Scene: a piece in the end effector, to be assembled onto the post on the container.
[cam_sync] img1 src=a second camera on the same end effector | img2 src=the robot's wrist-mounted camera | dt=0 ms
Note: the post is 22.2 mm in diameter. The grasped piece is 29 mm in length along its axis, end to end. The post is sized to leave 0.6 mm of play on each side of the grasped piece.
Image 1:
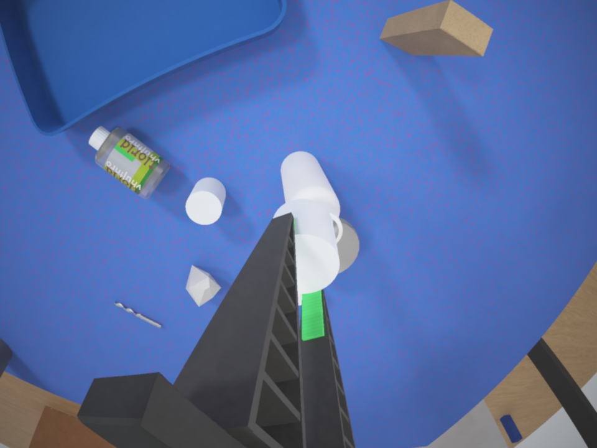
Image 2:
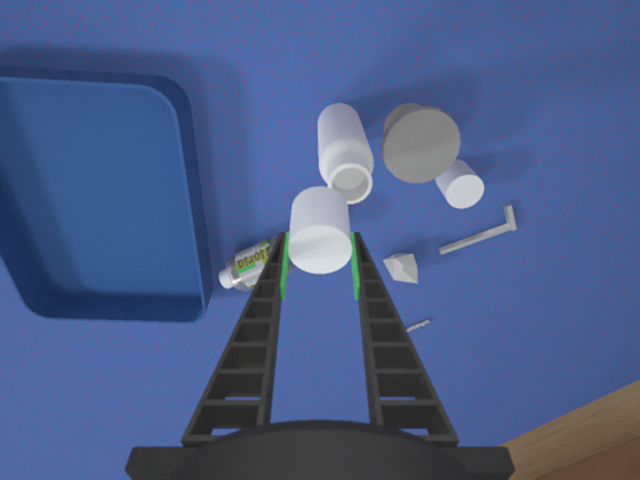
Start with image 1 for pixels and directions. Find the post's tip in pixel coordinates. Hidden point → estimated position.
[321, 232]

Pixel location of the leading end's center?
[302, 226]

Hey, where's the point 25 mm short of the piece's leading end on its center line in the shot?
[302, 259]

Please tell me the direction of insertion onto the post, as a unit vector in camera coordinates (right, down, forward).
[-0.10, -0.46, 0.88]

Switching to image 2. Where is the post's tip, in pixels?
[350, 184]

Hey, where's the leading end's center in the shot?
[319, 210]

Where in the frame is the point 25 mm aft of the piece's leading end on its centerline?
[319, 244]

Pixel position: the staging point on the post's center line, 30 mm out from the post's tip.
[355, 214]

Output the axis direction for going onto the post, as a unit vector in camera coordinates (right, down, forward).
[-0.02, -0.55, 0.84]

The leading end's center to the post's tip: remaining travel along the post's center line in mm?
15.2 mm

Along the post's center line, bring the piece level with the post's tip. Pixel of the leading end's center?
[319, 195]

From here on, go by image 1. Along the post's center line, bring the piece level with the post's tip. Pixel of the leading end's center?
[298, 211]

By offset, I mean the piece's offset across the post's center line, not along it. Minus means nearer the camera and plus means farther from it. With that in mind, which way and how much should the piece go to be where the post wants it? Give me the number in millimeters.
+14.6 mm

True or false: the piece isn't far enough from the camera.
True

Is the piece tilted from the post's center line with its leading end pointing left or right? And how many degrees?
Right, 6°
